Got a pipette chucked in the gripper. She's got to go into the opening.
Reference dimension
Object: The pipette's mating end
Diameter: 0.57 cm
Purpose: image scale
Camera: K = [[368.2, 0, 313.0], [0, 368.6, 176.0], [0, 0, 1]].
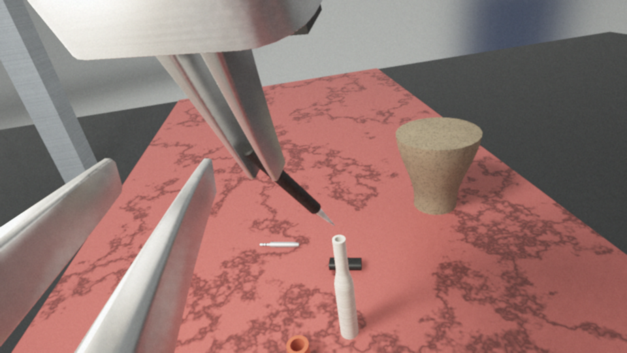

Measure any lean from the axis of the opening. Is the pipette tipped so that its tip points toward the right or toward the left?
Its tip points toward the right.
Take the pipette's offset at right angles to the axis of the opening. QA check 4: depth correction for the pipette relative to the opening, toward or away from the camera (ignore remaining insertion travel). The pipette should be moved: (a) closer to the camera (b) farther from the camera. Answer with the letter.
a
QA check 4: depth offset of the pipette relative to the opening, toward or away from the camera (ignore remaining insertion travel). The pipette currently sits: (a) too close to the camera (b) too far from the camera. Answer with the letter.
b
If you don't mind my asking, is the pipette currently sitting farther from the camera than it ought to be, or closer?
farther
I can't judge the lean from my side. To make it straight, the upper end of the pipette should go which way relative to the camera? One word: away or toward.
away
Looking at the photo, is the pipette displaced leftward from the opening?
Yes
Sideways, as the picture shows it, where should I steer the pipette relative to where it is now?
Further right
